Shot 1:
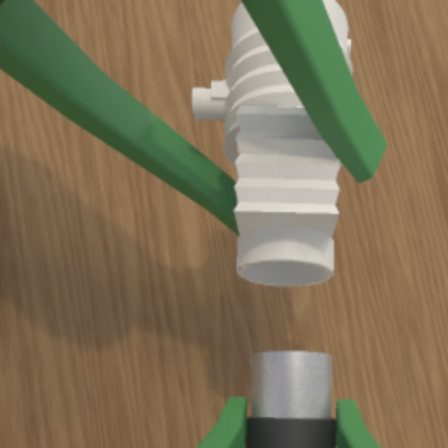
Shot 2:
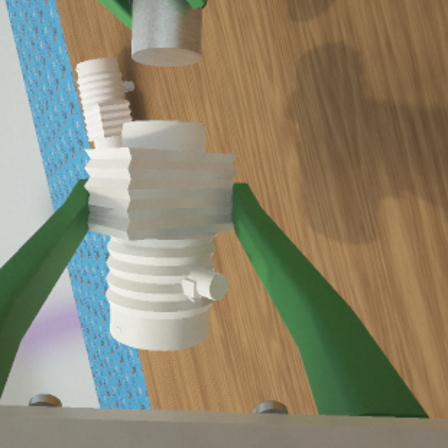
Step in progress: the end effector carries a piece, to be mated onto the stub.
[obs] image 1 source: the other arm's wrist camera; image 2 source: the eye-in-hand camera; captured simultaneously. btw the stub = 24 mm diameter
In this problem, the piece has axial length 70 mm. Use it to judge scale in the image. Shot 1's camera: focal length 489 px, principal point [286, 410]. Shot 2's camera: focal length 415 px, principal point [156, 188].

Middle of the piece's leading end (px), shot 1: [285, 274]
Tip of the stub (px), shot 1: [291, 355]
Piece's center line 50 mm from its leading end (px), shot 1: [288, 103]
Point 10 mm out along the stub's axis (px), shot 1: [292, 322]
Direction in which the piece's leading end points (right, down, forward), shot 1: [-0.02, 1.00, 0.01]
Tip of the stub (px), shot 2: [166, 57]
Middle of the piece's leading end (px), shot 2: [164, 125]
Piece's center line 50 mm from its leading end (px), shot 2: [160, 271]
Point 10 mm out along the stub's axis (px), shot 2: [165, 87]
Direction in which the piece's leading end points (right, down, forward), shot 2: [0.02, -1.00, -0.04]
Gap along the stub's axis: 23.5 mm
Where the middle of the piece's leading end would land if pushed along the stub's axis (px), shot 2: [165, 55]
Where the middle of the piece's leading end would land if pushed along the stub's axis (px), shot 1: [283, 355]
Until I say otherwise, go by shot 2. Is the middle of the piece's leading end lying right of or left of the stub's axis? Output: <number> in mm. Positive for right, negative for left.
-0.1
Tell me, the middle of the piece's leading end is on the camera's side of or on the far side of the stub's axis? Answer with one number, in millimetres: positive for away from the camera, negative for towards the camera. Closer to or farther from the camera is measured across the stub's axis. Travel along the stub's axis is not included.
-3.2
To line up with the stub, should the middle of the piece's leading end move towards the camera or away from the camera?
Away
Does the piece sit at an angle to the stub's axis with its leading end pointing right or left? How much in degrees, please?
0°
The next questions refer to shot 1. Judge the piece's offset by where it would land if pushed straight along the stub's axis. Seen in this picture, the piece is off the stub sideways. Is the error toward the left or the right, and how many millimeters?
Toward the left, 2.4 mm
